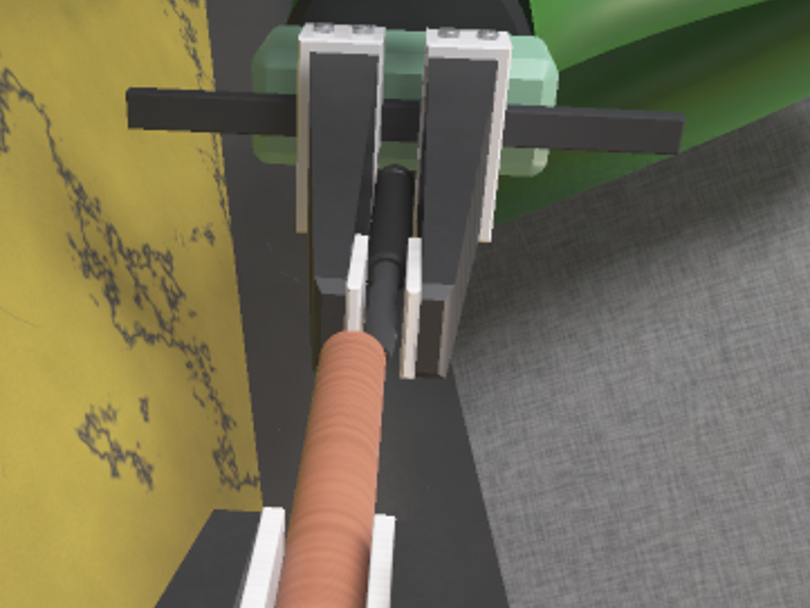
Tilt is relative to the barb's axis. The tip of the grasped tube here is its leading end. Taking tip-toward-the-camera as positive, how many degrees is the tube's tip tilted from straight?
2 degrees

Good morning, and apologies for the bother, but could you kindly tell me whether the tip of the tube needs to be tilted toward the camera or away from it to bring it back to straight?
Away

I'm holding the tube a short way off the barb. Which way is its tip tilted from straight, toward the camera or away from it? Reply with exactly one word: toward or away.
toward

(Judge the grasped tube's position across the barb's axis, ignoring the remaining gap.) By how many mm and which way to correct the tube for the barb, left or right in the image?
3 mm right

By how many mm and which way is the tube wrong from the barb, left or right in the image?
3 mm left
